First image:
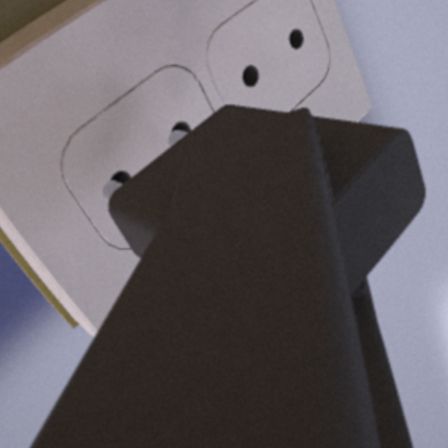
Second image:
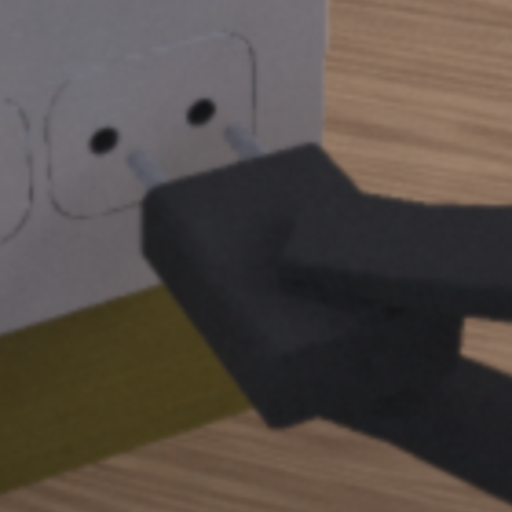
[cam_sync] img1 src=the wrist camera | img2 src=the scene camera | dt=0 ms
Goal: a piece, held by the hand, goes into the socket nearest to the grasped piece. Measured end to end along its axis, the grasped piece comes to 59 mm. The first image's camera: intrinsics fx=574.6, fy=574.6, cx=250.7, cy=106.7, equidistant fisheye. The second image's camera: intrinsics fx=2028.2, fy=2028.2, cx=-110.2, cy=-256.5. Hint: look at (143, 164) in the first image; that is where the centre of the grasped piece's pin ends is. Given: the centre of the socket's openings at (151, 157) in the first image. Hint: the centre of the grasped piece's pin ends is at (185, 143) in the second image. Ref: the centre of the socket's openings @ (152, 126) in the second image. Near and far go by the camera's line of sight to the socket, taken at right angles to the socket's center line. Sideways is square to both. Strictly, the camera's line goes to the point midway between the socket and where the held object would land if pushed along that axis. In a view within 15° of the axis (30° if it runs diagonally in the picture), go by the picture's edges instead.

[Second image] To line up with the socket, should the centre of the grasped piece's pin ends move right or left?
left

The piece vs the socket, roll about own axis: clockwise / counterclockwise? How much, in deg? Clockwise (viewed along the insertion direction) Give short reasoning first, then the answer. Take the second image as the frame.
Across its tip, its midline runs from (125, 160) to (243, 128)
Matched to the socket, that would run from (125, 161) to (243, 126)
So it's rolled about 2° clockwise
So: clockwise, 2 degrees

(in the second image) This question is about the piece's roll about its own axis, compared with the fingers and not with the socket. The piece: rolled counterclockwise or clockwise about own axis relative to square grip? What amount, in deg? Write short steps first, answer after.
Across its tip, its midline runs from (125, 160) to (243, 128)
Square in the fingers, that would run from (125, 160) to (243, 128)
So it's rolled about 0°
So: 0 degrees

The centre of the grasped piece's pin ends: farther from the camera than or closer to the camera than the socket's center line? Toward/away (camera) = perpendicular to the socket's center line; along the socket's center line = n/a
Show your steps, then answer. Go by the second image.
The second image: tip at (185, 143), socket at (152, 126)
The first image: tip at (143, 164), socket at (151, 157)
Let g be the gap along the axis, d the offset away from the second image's camera, and s the offset to the right in the second image
s ≈ 2.5 mm
In the second image it looks 5.8 mm out along the axis: 0.7 g + 0.72 d = 5.8
In the first image it looks -1.2 mm out along the axis: 0.54 g - 0.84 d - 0.11 s = -1.2
Solving: g = 4.3 mm, d = 3.9 mm
So: farther
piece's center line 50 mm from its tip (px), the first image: (311, 219)
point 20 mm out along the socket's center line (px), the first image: (202, 173)
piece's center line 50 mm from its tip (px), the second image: (335, 325)
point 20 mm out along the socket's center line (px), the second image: (206, 192)
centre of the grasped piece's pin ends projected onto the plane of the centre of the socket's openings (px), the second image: (173, 130)
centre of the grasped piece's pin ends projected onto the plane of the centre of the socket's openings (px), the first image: (134, 161)
